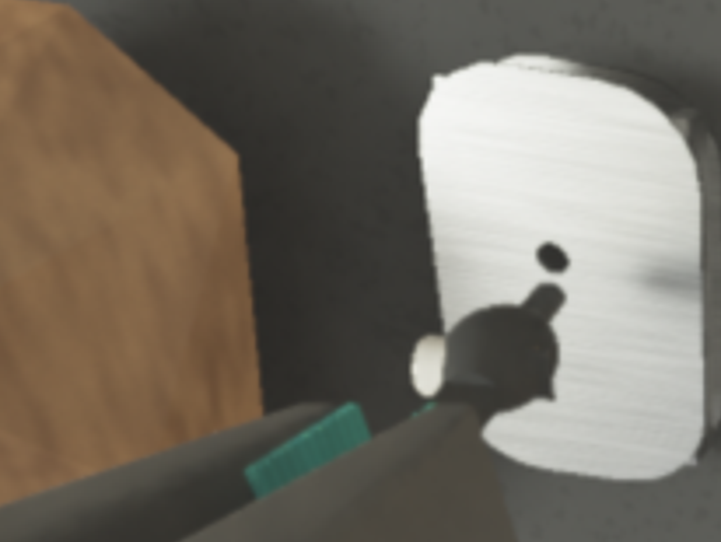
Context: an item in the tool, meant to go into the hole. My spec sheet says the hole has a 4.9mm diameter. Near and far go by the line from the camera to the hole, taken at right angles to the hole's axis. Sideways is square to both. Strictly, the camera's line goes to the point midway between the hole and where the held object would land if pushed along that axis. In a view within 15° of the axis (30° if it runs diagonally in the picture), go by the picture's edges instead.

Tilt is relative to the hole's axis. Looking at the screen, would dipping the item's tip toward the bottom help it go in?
Yes
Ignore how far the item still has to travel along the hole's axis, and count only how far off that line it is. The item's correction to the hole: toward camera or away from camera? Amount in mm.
Away from camera, 1.9 mm.
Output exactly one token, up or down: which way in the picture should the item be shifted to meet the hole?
up
